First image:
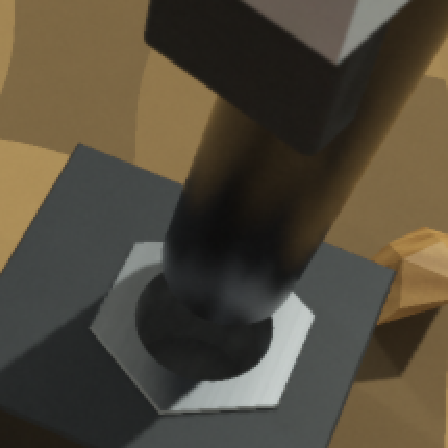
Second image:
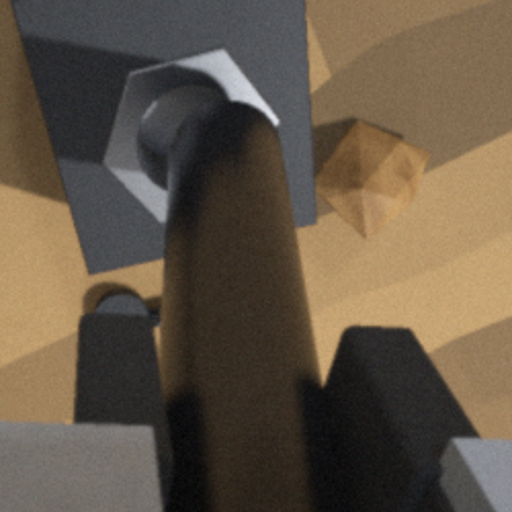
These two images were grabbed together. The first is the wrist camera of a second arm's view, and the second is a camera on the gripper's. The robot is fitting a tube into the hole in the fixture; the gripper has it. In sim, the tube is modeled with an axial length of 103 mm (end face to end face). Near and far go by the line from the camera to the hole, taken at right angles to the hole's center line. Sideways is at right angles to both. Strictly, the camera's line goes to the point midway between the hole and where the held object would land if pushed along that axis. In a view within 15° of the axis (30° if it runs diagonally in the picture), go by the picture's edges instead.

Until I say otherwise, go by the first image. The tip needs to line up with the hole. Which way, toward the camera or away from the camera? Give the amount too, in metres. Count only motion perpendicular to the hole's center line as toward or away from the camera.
Toward, 0.0060 m

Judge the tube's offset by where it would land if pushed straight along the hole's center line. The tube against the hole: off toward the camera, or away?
away

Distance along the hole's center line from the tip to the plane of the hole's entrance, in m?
0.0106 m

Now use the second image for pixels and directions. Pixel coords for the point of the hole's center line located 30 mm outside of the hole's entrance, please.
(208, 196)

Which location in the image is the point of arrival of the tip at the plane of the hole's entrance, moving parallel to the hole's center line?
(217, 138)

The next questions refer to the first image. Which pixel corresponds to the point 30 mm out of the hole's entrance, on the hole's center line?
(233, 219)

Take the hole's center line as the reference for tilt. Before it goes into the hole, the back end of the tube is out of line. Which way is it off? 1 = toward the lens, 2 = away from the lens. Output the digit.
1

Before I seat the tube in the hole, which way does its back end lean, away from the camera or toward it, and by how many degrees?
Toward the camera, by 9 degrees.

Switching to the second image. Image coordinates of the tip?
(224, 155)

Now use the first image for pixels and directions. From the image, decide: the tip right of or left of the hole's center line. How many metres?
Right, 0.0013 m

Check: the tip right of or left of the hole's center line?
Right

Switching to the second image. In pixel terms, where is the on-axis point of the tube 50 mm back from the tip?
(232, 300)

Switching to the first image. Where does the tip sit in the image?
(229, 262)

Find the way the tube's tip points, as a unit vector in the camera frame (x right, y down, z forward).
[-0.13, 0.38, 0.91]

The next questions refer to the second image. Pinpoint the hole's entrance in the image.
(190, 142)

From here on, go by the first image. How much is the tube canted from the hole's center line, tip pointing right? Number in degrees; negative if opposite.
-4

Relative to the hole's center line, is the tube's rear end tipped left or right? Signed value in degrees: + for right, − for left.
+4

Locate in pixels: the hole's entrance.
(204, 321)

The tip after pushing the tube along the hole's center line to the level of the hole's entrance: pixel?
(219, 295)
